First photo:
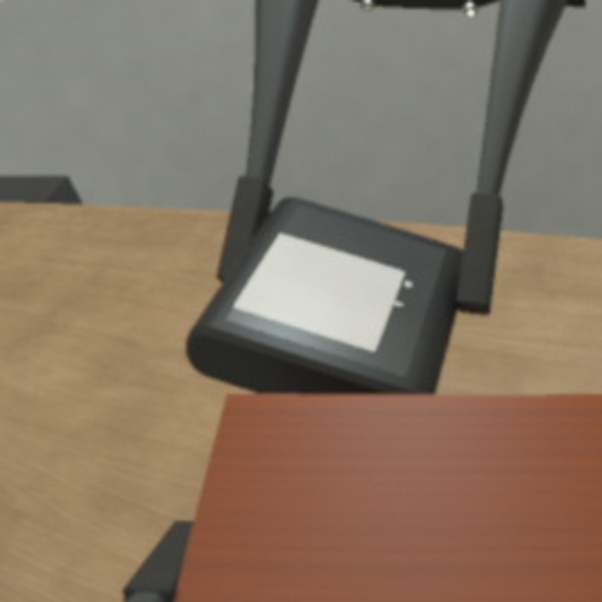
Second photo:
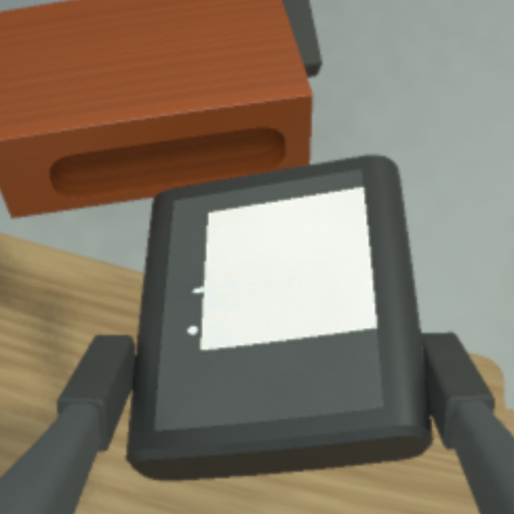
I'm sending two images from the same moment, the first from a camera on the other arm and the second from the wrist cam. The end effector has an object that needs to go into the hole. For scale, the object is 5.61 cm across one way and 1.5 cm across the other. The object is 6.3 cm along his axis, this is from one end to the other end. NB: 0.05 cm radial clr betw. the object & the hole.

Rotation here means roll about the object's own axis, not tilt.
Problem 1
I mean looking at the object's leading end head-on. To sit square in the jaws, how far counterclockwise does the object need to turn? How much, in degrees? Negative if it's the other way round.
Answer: 14.0
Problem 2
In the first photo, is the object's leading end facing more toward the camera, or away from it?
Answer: toward
